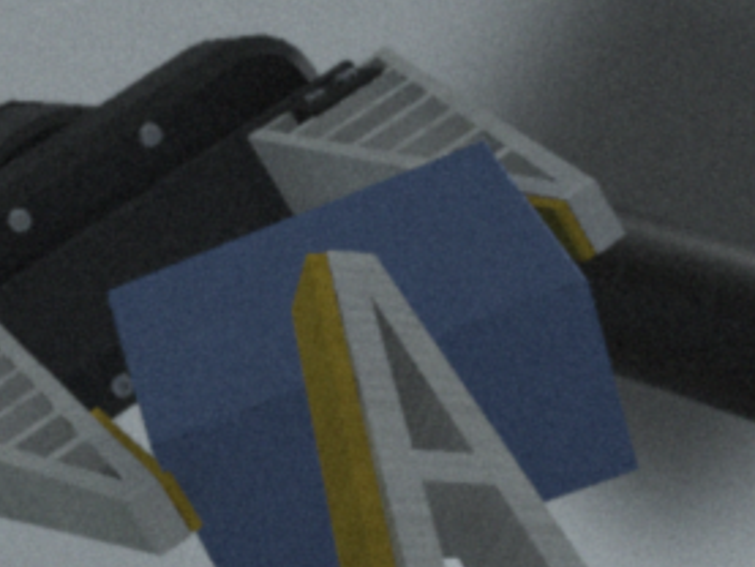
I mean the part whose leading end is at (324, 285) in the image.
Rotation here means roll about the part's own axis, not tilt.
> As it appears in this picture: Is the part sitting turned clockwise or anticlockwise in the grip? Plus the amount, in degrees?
clockwise, 18°

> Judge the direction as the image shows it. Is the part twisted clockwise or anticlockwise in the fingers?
clockwise
